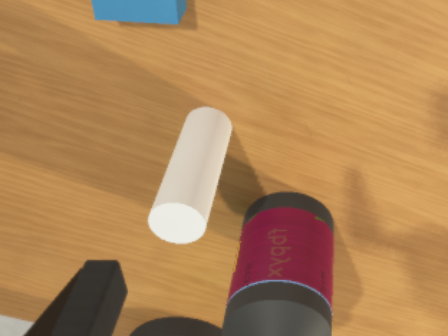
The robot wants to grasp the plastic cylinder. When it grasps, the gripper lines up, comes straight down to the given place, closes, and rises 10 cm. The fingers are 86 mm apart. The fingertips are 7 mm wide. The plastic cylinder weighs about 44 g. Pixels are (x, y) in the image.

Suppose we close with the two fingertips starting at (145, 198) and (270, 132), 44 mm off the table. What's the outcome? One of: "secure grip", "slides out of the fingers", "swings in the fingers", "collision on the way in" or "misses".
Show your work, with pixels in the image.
Way in: clear.
The fingers overlap it by 38 mm from their tips.
Width at the pads: 28 mm
Once gripped, the pads press on it head-on.
Weight: about 44 g
Center of mass: (194, 169), 0 mm horizontally from the middle of where it's gripped
The pads can hold that.
Answer: secure grip
